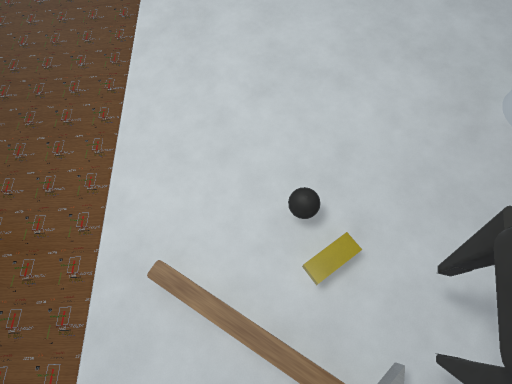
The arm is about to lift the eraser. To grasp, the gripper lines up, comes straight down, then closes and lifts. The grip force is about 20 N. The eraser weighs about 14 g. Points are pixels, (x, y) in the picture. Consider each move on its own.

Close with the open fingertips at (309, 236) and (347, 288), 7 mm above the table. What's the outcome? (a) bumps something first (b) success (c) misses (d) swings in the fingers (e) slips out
b

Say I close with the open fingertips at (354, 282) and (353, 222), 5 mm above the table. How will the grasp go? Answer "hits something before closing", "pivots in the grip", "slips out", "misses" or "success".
slips out

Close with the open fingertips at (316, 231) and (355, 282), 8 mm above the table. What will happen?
It's held firmly, and lifts cleanly.

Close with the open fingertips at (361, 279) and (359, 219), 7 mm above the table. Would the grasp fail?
Yes.

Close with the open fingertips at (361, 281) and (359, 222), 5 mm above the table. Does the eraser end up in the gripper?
No

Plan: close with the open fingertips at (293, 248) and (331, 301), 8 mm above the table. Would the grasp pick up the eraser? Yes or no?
Yes

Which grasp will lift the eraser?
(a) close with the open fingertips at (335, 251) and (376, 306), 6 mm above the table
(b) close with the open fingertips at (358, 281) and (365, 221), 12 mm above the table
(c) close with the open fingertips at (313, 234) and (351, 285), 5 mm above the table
(c)

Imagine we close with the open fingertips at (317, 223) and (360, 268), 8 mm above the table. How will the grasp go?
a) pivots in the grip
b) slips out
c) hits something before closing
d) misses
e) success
c

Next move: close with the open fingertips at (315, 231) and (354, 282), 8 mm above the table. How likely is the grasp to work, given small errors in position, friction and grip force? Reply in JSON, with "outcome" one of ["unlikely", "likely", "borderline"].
{"outcome": "likely"}
